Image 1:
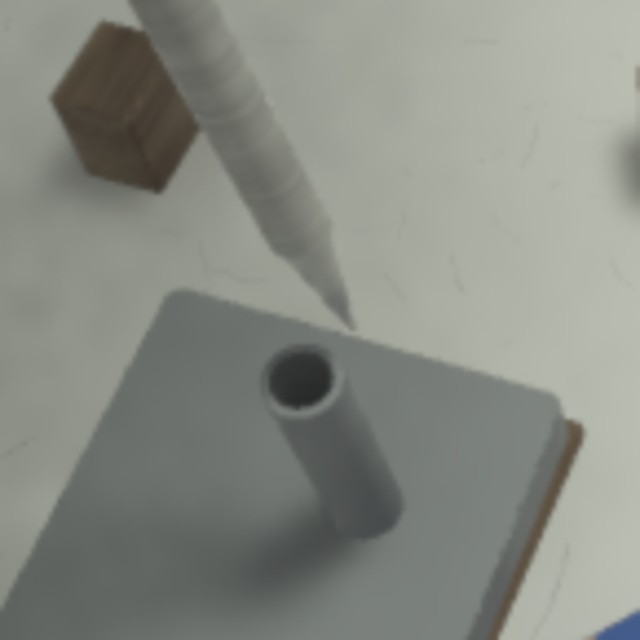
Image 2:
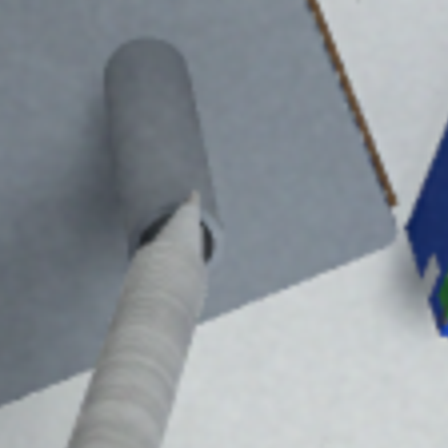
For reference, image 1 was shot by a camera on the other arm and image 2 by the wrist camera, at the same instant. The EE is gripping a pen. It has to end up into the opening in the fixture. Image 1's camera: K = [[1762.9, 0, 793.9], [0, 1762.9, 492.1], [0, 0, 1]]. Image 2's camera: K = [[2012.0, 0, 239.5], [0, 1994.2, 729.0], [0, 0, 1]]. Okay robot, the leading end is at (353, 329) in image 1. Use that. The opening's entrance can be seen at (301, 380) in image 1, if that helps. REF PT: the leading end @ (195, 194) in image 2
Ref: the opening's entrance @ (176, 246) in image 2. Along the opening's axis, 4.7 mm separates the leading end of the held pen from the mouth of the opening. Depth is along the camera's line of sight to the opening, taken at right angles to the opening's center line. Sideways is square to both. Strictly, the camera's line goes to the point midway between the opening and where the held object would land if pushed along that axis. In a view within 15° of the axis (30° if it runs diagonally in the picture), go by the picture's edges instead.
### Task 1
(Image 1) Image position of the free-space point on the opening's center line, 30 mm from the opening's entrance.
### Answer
(251, 284)
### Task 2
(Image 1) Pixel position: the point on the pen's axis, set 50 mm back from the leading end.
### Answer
(224, 95)
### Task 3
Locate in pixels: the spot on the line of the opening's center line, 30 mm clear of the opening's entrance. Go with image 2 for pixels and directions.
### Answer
(198, 368)
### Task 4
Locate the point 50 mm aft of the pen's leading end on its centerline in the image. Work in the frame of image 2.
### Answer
(131, 394)
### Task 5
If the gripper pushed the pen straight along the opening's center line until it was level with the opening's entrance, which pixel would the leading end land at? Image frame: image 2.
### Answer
(191, 176)
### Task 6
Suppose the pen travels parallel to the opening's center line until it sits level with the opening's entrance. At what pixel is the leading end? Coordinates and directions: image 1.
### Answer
(359, 343)
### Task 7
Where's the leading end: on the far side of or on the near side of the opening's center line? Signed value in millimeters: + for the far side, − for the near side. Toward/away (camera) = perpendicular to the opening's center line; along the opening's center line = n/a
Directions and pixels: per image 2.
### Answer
-10.3
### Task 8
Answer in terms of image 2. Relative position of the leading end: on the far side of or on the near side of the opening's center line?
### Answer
Near side
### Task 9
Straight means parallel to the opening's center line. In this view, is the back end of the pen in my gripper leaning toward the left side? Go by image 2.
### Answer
Yes
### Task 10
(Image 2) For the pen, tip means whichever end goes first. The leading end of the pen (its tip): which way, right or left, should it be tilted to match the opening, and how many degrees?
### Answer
Left, 14°
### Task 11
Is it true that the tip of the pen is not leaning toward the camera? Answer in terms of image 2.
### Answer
Yes
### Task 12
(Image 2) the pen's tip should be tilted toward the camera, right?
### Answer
yes
